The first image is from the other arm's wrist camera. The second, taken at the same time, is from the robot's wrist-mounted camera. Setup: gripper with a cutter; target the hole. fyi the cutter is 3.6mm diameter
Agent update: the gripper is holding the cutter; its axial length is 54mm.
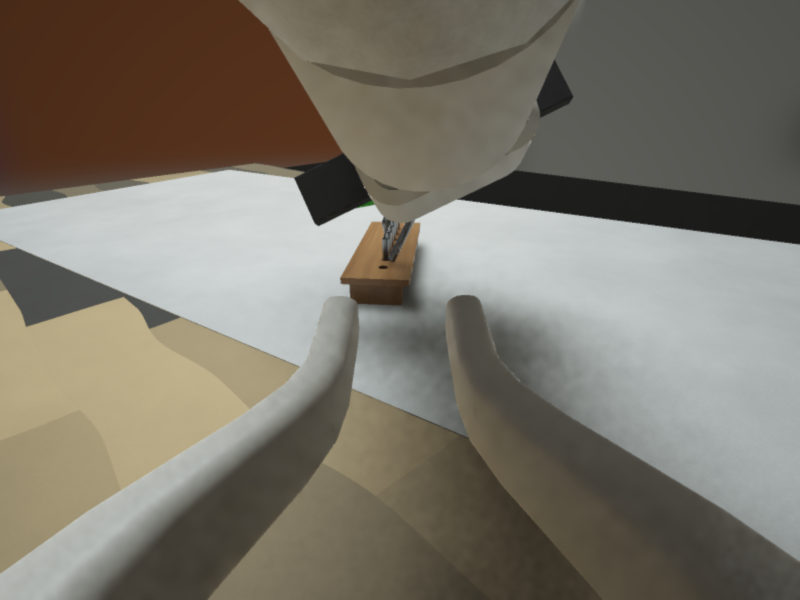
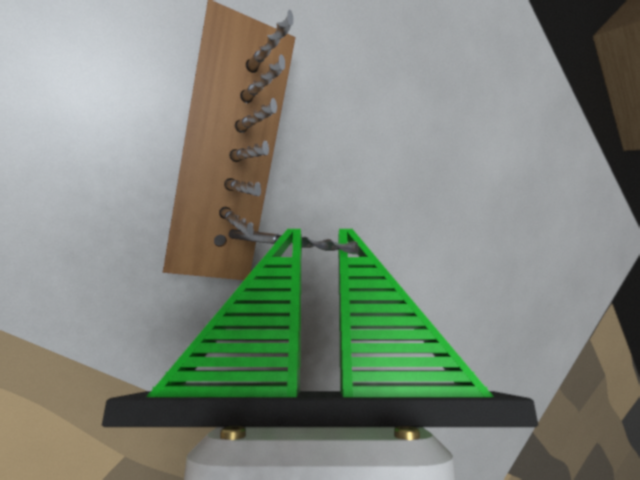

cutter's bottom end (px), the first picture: [391, 260]
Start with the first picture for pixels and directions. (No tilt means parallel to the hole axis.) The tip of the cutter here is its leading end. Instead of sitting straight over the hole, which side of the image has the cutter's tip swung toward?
Left
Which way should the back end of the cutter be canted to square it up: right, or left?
It should be canted left.
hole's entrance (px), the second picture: [220, 240]
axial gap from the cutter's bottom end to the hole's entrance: 2.1 mm
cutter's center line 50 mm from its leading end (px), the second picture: [343, 246]
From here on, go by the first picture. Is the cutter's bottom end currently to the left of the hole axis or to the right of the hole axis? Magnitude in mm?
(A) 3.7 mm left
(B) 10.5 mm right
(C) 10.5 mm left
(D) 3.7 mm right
D
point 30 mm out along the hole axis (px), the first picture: [381, 203]
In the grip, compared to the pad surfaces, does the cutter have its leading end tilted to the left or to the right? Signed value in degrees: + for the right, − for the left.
-50.8
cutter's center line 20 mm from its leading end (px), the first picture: [409, 222]
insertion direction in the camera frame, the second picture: [-0.41, -0.18, 0.90]
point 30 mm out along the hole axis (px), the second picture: [235, 259]
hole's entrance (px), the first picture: [383, 267]
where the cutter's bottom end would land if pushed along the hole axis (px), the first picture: [391, 264]
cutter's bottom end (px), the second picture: [232, 233]
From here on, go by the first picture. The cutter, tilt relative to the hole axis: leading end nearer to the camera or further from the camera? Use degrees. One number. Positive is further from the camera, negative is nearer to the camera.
-5.6
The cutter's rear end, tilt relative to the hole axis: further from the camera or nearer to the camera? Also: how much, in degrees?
further, 5.6°
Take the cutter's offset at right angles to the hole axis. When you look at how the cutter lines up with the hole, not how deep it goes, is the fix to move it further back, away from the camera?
No
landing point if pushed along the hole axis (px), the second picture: [231, 232]
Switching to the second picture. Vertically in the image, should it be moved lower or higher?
Lower
